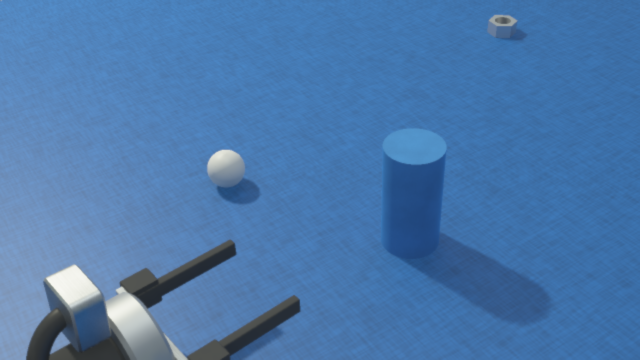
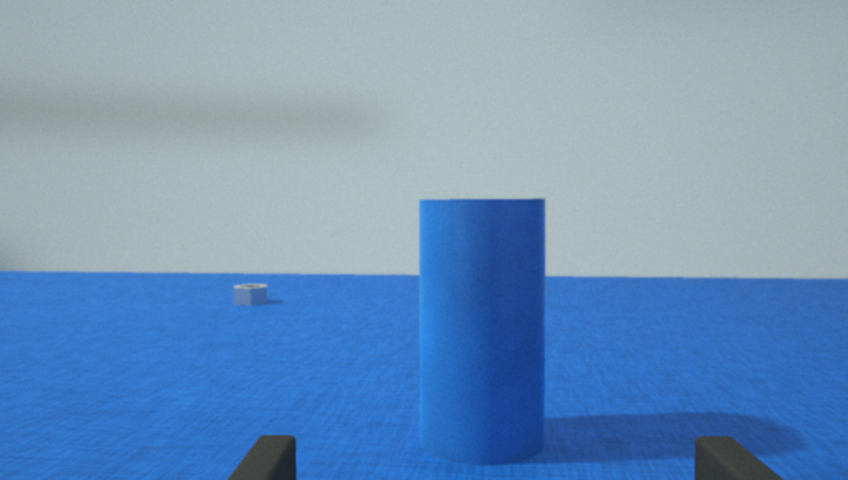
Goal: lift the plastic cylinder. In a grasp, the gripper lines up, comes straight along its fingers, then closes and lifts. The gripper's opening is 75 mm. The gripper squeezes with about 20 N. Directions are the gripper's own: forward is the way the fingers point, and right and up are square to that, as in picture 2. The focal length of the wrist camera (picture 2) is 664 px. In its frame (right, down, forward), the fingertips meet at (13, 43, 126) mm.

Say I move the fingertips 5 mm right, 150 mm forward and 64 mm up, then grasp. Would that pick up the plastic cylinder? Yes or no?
No

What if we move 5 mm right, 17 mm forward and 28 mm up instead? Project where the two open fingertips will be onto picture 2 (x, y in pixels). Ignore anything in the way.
(333, 307) and (688, 306)

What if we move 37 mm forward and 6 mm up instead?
(329, 383) and (635, 383)

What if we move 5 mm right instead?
(323, 468) and (720, 469)
